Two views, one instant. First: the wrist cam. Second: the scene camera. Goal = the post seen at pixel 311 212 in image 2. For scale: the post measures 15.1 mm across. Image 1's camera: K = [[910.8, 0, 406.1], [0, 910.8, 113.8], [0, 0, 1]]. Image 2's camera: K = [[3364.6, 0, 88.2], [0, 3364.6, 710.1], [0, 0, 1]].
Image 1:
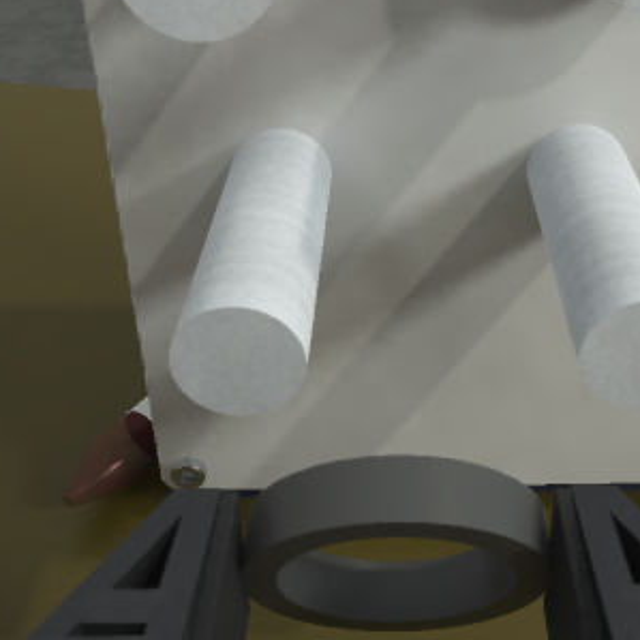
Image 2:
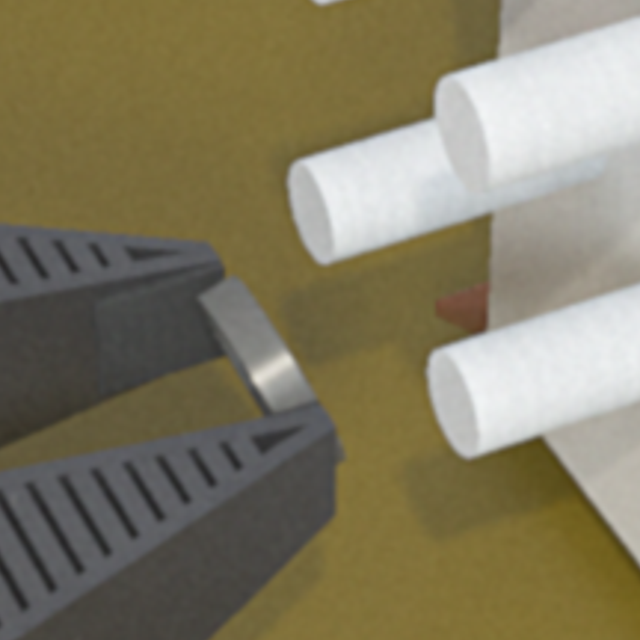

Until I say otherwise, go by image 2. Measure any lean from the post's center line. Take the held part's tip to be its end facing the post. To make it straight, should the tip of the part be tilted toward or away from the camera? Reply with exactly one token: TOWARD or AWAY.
AWAY

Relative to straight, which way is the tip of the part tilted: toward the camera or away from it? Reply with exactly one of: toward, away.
toward

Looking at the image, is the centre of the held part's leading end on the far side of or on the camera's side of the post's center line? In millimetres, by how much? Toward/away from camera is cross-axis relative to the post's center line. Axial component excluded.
Camera's side, 4.9 mm

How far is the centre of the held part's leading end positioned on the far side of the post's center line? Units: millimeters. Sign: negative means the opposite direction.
-4.9

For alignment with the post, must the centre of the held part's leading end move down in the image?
No

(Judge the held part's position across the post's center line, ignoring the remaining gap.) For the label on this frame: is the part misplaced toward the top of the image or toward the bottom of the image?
Bottom

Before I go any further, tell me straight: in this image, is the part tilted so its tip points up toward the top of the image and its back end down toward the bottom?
Yes

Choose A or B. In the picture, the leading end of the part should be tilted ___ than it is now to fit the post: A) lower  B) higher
A
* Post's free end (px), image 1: (237, 363)
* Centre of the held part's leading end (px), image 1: (396, 519)
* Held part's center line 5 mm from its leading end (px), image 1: (396, 571)
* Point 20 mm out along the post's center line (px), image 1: (203, 512)
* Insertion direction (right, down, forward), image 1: [-0.01, -0.42, 0.91]
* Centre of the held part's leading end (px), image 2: (290, 367)
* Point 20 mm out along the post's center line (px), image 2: (183, 253)
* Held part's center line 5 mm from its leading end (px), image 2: (260, 385)
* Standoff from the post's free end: 11.4 mm
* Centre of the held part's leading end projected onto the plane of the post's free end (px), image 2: (363, 343)
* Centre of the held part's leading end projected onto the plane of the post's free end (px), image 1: (396, 437)

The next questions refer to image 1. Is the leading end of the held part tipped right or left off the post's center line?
Left

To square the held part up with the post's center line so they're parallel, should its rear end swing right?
No
